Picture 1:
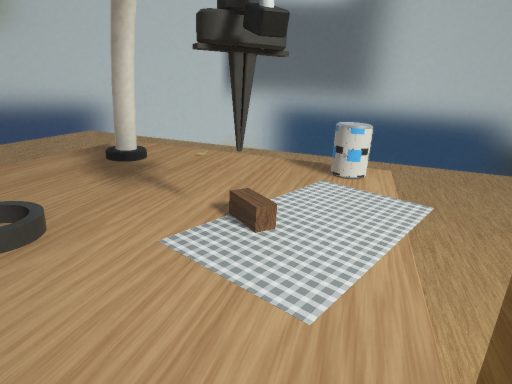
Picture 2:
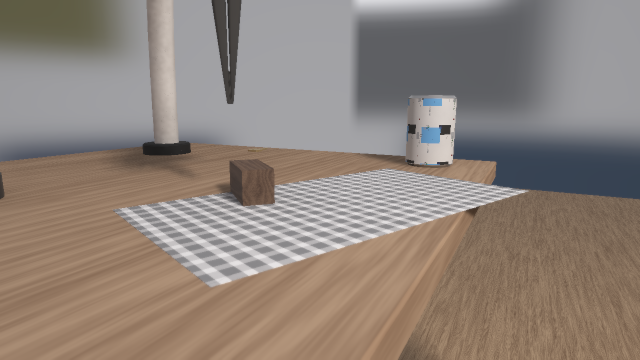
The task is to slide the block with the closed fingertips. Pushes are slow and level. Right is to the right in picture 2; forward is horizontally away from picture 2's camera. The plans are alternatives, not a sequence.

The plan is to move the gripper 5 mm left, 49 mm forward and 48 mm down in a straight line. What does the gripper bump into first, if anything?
Nothing

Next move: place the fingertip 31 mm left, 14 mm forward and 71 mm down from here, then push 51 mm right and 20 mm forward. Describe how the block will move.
It slides, and turns clockwise by about 35° (seen from above).

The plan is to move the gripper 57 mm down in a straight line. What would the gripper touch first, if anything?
Nothing

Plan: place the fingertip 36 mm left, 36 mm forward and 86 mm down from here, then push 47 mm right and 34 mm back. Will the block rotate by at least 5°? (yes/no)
yes

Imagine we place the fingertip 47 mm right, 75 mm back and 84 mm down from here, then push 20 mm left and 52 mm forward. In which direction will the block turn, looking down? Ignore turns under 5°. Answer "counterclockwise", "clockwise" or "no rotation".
no rotation

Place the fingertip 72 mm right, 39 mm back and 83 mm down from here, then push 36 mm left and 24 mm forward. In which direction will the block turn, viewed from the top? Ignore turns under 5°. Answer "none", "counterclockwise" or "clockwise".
clockwise

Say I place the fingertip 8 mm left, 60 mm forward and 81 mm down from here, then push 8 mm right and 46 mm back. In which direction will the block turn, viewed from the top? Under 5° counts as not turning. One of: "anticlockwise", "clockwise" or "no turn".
anticlockwise

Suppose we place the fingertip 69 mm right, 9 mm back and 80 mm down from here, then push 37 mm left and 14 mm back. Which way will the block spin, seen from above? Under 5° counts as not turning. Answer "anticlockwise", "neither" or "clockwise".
clockwise

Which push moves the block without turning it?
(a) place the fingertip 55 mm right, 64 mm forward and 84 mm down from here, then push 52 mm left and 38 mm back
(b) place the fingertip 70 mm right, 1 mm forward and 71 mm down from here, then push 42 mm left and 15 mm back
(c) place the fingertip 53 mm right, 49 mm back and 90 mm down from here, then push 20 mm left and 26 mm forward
(c)

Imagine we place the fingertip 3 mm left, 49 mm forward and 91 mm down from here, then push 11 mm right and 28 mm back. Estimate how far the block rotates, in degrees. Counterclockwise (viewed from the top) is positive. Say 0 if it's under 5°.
0

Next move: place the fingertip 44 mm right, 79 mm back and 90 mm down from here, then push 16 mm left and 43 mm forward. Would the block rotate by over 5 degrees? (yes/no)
no

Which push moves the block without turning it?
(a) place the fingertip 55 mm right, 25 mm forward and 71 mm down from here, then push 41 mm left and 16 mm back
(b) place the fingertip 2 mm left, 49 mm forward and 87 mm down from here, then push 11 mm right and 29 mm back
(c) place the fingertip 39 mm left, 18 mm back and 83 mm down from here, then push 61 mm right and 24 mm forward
(b)
